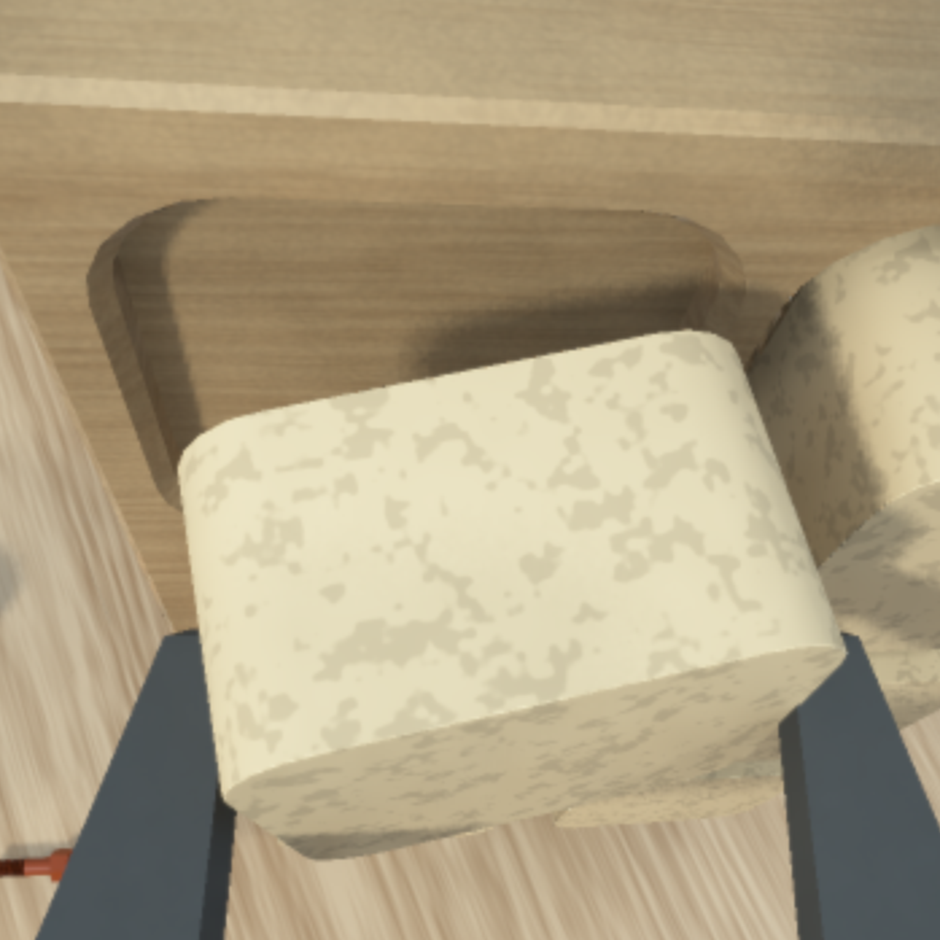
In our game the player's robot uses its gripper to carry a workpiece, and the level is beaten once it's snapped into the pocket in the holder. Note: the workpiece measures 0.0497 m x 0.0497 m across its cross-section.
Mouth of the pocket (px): [420, 409]
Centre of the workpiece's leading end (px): [471, 509]
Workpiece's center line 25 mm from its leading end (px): [528, 742]
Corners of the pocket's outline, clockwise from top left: [81, 211], [763, 231], [611, 521], [188, 530]
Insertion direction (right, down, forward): [-0.09, -0.93, 0.35]
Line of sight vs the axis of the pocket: 57.4°
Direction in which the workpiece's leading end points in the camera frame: [-0.23, -0.91, 0.34]
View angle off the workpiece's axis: 63.9°
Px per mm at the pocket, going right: 9.2
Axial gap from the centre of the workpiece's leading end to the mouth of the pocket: 13.5 mm
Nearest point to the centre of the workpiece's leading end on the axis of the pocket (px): [428, 520]
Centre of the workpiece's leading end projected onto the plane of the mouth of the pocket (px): [461, 397]

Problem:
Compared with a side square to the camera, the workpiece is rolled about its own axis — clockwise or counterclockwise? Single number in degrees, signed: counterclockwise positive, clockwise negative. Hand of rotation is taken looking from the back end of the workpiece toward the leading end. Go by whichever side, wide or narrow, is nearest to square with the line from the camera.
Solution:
-4.3

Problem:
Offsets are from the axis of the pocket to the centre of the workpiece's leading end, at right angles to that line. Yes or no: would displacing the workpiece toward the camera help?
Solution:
No

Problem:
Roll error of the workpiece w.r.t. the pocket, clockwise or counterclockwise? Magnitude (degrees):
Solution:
Counterclockwise, 8.1°

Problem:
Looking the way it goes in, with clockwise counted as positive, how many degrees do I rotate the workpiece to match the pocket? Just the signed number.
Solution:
+8.1

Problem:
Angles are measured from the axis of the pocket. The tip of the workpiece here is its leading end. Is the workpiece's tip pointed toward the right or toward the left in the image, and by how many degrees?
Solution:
Toward the left, 7.8°

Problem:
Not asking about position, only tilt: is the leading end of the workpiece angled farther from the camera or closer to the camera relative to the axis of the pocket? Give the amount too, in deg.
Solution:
Closer, 0.4°
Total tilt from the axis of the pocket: 7.8°
